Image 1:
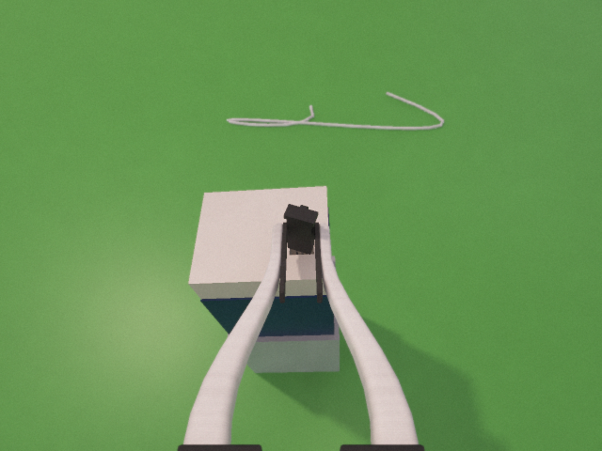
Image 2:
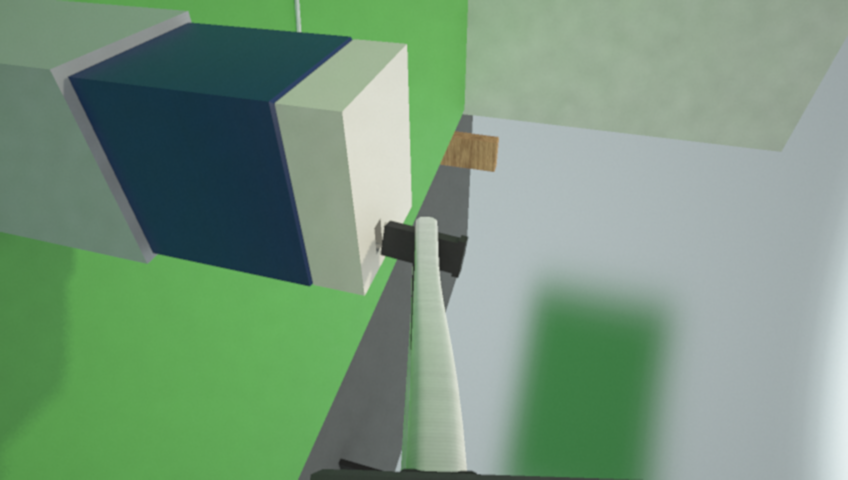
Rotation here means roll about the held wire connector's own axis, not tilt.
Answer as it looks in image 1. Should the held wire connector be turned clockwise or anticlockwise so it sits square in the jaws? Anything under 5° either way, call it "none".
Anticlockwise
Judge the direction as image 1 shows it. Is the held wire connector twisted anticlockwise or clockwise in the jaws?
Clockwise
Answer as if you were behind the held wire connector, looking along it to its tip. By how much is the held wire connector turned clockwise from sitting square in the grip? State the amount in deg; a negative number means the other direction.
18.9
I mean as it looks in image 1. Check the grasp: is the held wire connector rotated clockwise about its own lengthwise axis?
Yes
